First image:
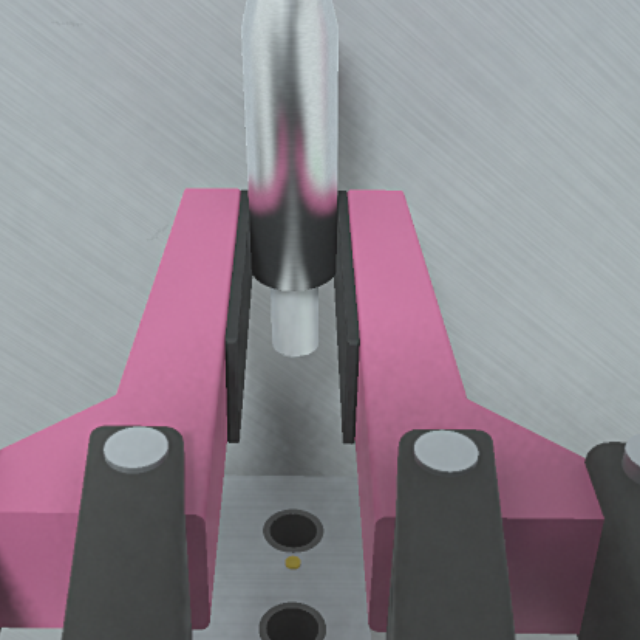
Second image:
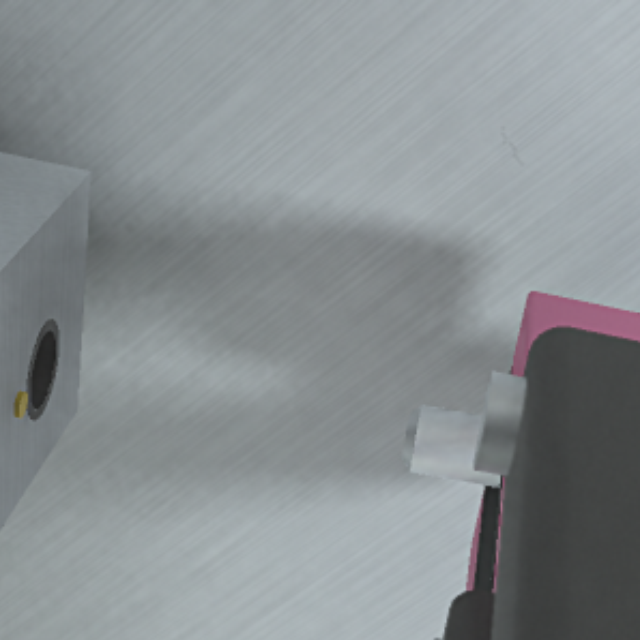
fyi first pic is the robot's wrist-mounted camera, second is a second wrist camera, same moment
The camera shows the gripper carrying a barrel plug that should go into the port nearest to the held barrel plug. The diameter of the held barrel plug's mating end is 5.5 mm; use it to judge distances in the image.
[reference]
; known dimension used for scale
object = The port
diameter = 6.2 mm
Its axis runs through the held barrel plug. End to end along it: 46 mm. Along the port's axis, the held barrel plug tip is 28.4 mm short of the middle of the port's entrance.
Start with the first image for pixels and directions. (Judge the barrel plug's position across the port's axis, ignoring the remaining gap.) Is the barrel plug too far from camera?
Yes
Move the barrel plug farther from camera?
No
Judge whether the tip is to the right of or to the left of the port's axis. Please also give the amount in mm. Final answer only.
0.0 mm
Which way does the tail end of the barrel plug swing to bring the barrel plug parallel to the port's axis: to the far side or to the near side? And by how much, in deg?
1° to the far side
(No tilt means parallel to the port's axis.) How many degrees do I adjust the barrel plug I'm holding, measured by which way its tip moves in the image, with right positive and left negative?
-2°
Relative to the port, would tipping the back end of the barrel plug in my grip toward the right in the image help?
Yes
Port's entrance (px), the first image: (293,530)
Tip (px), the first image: (295,348)
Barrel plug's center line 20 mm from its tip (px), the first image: (292,197)
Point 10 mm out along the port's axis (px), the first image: (294,472)
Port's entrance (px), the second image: (42,369)
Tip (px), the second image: (406,436)
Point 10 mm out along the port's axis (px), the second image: (172,395)
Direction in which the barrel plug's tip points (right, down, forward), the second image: [-0.98, -0.17, -0.08]
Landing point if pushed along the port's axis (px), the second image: (46,365)
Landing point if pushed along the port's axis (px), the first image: (293,526)
